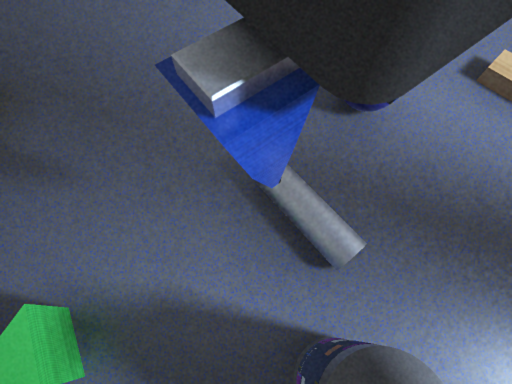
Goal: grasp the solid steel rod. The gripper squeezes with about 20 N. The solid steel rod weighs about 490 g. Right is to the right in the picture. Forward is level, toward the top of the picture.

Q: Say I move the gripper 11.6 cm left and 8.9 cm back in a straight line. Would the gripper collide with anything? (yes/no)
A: no
